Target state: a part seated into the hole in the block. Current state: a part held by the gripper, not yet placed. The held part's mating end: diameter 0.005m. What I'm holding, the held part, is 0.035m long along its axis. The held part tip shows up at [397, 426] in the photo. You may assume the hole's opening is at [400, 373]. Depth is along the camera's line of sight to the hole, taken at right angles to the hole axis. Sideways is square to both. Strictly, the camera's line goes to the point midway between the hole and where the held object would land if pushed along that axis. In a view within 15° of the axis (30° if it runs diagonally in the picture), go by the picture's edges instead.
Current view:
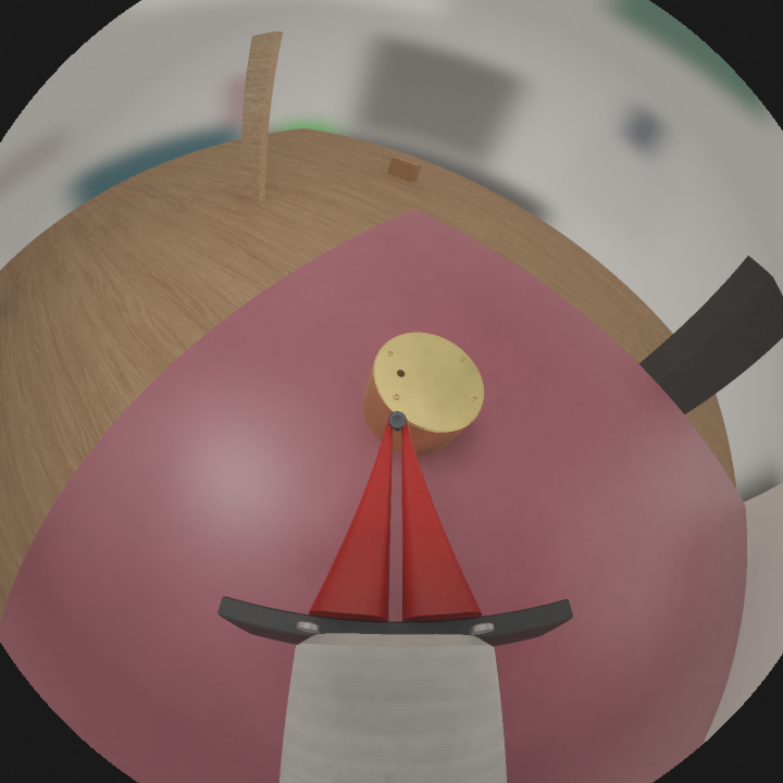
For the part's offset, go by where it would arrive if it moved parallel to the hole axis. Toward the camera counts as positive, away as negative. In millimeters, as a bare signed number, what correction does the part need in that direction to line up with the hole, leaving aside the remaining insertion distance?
-35
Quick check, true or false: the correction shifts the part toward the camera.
False
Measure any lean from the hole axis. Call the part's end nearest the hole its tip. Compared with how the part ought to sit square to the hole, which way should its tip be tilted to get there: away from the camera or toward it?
Toward it
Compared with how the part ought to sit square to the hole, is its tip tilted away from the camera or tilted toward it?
Away from the camera
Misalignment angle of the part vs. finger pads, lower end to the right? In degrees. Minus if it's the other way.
0.0
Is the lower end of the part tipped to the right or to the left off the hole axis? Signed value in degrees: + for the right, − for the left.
4.4
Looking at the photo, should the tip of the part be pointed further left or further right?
It should be pointed further left.
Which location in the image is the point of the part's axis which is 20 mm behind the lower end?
[397, 423]
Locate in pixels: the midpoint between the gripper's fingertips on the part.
[397, 422]
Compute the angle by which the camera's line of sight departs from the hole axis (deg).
37.9
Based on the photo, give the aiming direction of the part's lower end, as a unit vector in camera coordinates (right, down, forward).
[0.01, 0.20, 0.98]
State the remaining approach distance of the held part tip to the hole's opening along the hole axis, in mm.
2 mm
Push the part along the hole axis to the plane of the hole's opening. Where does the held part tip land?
[396, 428]
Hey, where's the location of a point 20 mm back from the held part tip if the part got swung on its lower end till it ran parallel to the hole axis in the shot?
[407, 410]
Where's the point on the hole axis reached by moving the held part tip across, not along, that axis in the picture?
[401, 371]
